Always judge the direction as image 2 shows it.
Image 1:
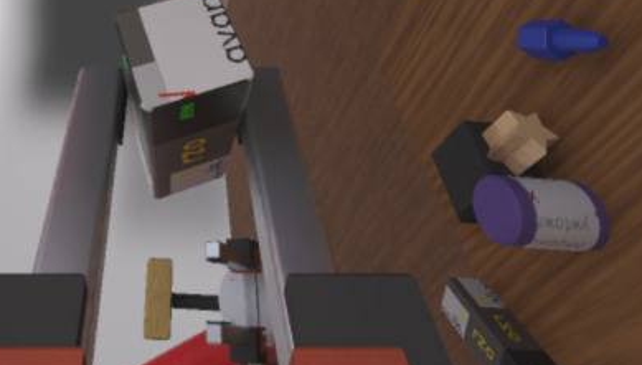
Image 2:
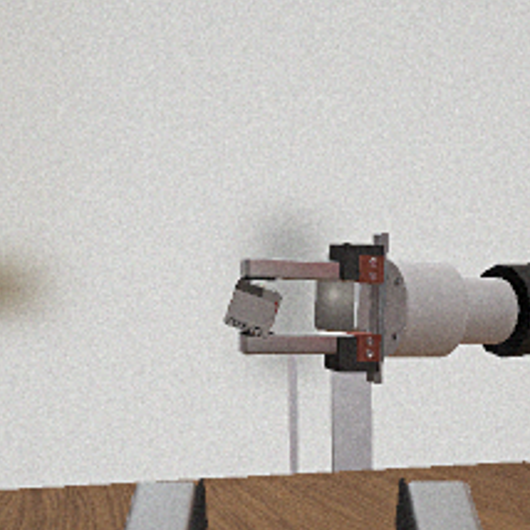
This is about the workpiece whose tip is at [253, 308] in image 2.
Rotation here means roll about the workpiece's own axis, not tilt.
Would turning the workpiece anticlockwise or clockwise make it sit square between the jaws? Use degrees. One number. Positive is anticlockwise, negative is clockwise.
18
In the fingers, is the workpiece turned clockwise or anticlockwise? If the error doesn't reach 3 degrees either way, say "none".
Clockwise
